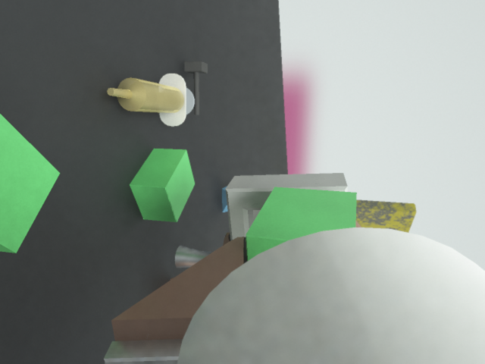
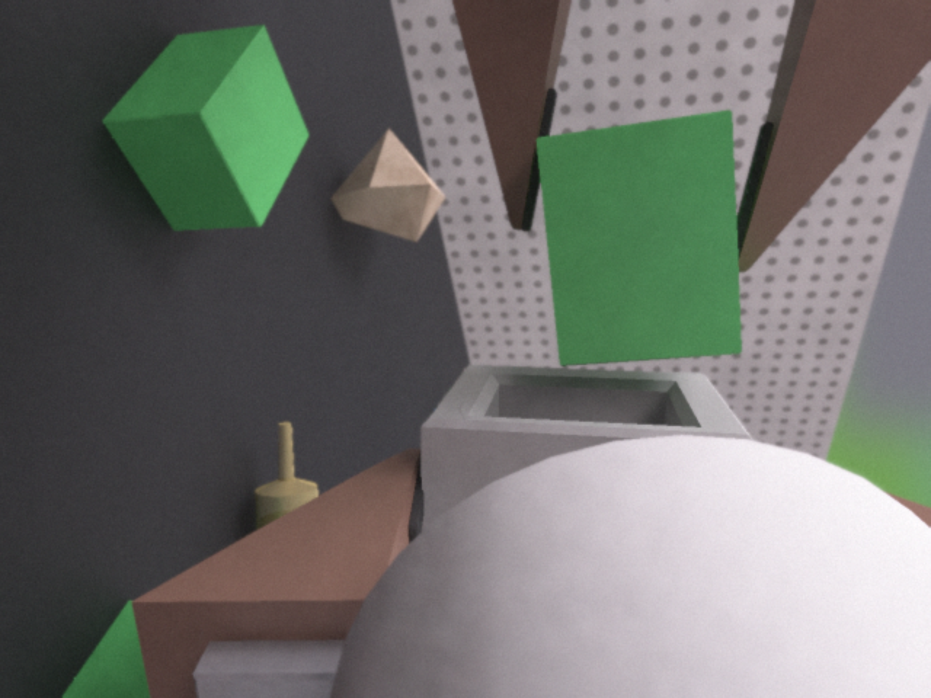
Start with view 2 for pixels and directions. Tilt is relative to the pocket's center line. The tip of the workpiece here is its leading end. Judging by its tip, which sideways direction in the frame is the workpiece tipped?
Right
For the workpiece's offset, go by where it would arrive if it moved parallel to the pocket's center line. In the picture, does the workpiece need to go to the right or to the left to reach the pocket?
It needs to go to the left.
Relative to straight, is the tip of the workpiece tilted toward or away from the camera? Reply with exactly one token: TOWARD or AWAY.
AWAY
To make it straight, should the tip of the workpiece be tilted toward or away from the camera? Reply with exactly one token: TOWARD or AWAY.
TOWARD
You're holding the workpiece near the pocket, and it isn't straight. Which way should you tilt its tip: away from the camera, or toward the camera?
toward
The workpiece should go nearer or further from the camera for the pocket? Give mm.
Nearer, 15.1 mm.
